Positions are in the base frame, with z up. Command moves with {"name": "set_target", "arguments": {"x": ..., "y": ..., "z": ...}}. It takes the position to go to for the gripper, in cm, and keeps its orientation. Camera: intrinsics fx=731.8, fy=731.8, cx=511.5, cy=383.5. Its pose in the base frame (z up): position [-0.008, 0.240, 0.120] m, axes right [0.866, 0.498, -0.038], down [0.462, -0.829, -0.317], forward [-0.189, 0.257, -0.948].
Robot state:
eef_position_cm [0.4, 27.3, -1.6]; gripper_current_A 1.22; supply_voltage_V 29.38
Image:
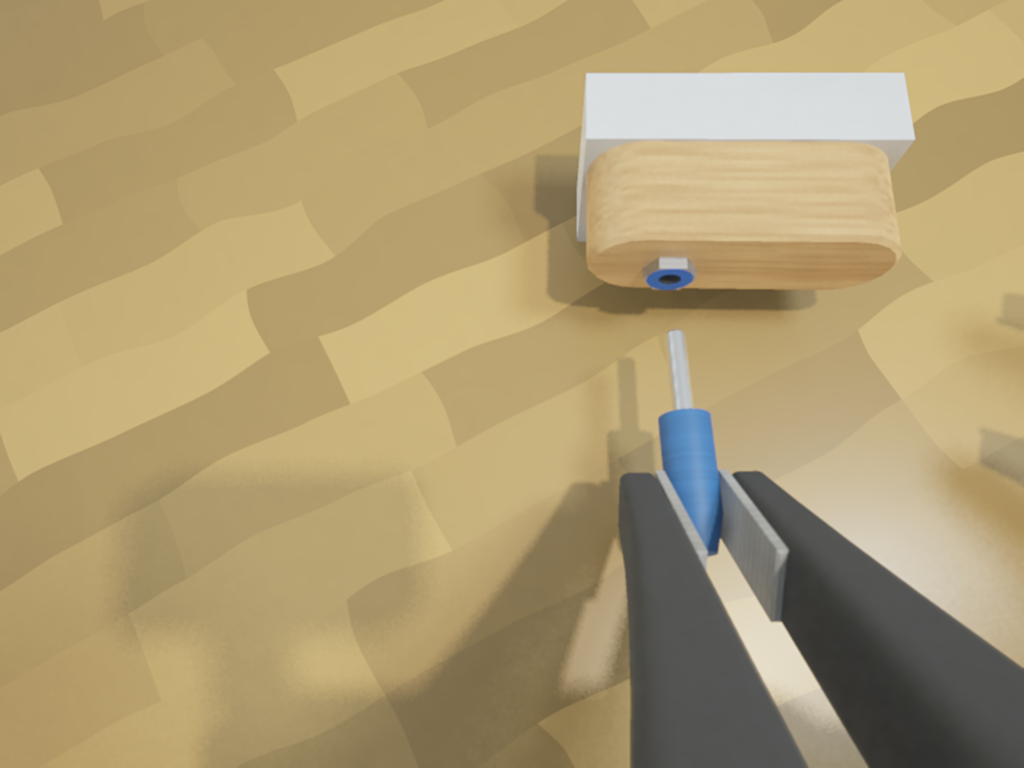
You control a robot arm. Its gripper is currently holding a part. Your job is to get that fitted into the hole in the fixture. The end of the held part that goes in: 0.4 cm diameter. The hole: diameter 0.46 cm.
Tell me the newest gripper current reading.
1.22 A
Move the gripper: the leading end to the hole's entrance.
{"name": "set_target", "arguments": {"x": -0.2, "y": 28.3, "z": -1.6}}
